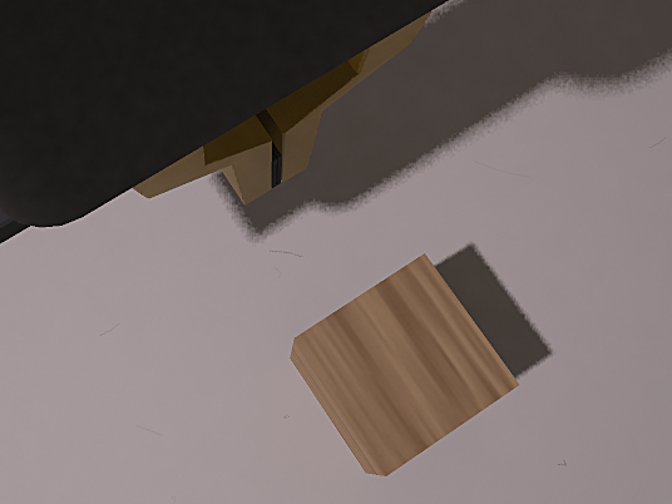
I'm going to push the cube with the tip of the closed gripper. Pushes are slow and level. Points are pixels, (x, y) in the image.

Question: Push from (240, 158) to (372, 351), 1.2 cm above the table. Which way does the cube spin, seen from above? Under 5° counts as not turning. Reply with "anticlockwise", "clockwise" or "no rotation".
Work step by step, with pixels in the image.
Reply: In the image, it goes mostly down.
The center of mass is at (393, 370). Projected to the push's height, it's at (389, 372).
The push's line passes through the center of mass.
Pushing down, through the center of mass, slides it with almost no turn.
Answer: no rotation
